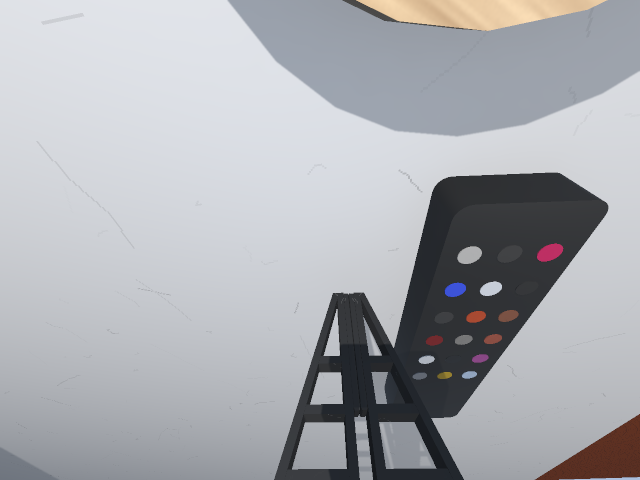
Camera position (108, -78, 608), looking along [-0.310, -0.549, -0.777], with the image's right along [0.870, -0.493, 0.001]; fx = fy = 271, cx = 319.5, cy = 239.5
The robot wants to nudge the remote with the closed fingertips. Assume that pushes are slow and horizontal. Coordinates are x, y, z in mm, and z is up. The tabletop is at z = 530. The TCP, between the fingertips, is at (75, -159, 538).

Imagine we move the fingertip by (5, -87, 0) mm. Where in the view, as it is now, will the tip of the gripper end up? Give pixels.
(422, 379)

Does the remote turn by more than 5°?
Yes
